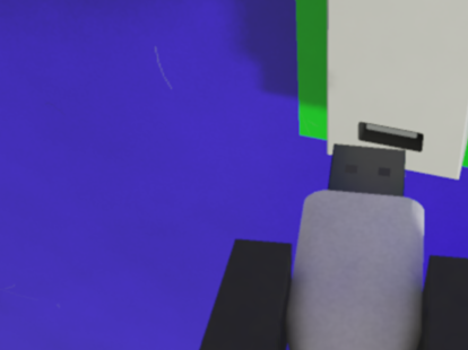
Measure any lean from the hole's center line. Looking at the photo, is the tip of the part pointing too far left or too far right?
It's pointing too far left.

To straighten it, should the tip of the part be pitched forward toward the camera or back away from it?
The tip should be pitched forward toward the camera.

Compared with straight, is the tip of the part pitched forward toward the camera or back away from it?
The tip is pitched back away from the camera.

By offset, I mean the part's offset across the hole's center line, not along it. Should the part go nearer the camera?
No

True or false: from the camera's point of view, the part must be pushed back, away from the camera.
True
